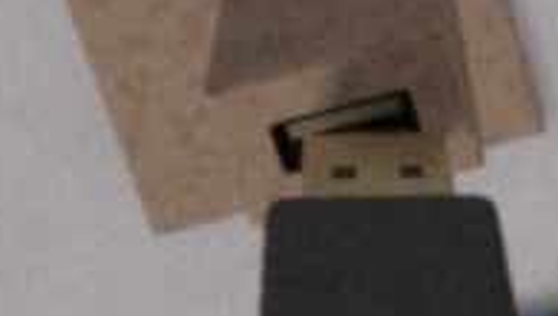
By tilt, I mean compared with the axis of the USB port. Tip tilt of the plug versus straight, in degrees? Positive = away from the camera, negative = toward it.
-3°
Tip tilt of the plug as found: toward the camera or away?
As found, the tip is tilted 3° toward the camera.
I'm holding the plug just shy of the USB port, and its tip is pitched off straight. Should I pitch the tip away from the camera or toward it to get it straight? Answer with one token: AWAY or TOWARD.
AWAY
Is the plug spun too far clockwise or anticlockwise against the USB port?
clockwise
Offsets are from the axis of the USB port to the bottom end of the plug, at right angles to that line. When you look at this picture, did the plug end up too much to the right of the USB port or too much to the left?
right
